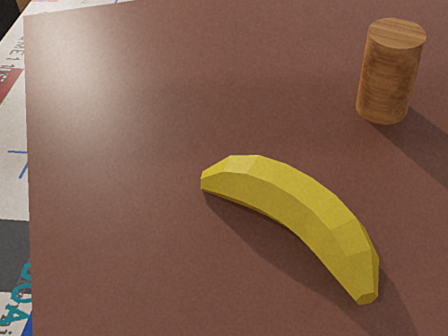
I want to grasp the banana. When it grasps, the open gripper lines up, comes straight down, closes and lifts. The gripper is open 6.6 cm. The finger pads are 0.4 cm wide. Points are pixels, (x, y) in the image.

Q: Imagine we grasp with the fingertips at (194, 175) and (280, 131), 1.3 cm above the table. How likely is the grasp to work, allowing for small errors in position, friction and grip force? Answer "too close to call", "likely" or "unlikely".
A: unlikely
